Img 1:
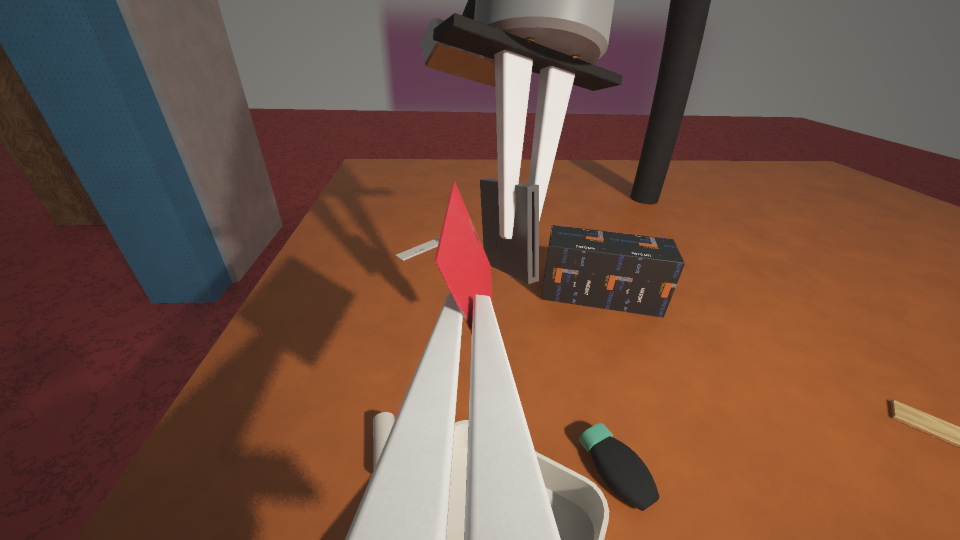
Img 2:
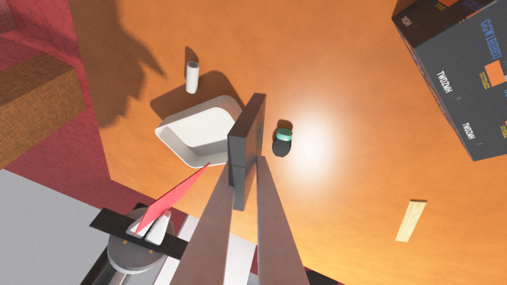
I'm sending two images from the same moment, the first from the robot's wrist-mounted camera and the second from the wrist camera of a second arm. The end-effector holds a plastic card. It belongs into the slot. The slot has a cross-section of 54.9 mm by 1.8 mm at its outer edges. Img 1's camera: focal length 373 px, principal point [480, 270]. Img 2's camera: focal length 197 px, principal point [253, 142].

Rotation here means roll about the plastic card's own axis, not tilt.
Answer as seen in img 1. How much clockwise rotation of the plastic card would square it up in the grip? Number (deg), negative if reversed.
25
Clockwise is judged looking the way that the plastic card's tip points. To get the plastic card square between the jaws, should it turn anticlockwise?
no
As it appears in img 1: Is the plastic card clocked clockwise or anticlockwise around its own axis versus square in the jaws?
anticlockwise
